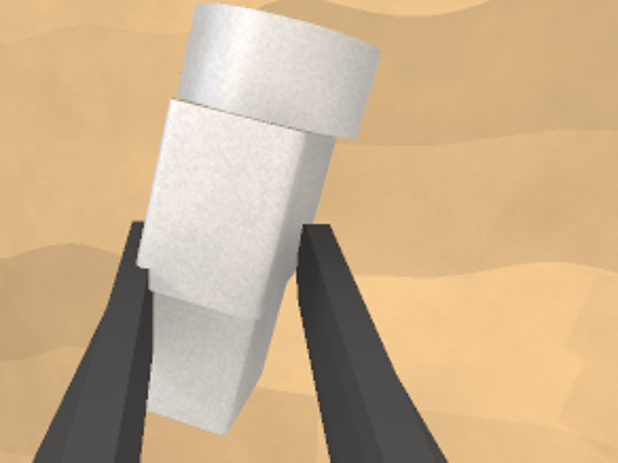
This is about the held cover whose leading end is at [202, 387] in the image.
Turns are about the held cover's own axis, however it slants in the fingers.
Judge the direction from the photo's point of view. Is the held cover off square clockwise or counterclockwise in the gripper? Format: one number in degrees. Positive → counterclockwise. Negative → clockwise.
-16

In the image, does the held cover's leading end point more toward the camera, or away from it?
Away
